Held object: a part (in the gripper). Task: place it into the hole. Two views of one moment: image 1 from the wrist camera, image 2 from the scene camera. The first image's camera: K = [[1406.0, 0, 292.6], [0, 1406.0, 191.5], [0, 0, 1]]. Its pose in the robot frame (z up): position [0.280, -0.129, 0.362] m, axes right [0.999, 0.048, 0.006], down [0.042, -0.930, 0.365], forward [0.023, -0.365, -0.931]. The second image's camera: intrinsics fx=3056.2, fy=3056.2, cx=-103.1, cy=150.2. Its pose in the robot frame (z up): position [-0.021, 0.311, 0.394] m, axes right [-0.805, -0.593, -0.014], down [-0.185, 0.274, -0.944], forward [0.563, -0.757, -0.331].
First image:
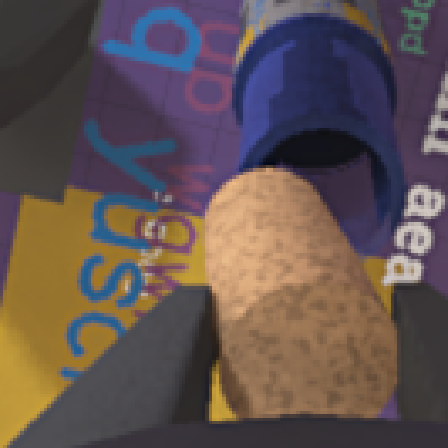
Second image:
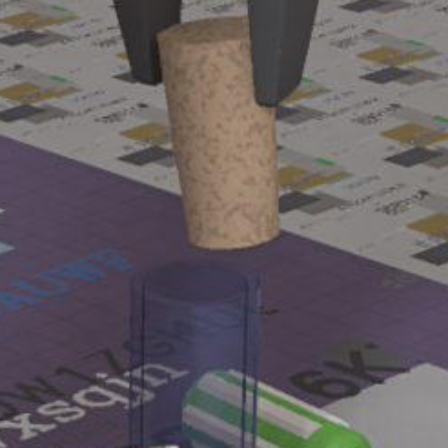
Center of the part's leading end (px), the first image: [265, 227]
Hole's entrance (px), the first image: [321, 194]
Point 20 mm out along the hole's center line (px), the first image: [324, 244]
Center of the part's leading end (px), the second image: [234, 234]
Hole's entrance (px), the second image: [195, 281]
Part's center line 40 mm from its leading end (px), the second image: [215, 50]
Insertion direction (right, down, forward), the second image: [0.01, 0.94, 0.33]
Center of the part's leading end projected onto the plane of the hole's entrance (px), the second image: [233, 289]
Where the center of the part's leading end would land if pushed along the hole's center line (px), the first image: [266, 197]
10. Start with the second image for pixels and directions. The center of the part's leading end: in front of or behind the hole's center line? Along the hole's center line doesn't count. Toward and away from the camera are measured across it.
In front
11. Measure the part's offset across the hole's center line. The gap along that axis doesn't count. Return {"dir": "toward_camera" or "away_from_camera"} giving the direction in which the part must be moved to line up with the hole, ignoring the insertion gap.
{"dir": "away_from_camera"}
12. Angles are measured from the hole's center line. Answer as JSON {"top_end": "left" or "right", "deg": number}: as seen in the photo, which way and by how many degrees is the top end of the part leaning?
{"top_end": "left", "deg": 7}
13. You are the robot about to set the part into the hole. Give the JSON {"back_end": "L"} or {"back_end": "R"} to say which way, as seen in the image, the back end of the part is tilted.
{"back_end": "L"}
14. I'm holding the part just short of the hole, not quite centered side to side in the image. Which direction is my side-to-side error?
Rightward.
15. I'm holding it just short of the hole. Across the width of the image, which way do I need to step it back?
To the left.
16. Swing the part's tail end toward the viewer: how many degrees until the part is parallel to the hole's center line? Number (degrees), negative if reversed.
4
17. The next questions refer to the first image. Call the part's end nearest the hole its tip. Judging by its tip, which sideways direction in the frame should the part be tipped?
Right
